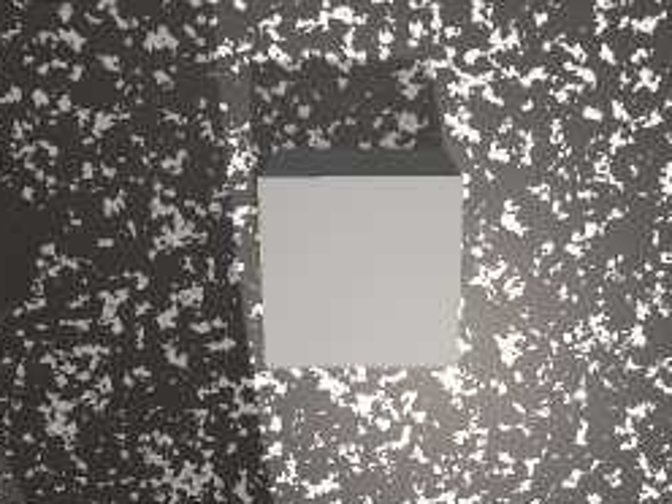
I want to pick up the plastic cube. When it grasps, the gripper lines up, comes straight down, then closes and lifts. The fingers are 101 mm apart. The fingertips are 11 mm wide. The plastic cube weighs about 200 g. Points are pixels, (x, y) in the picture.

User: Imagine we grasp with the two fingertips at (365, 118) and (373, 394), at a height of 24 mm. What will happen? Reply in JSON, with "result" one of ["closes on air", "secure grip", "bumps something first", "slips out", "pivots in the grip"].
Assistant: {"result": "secure grip"}
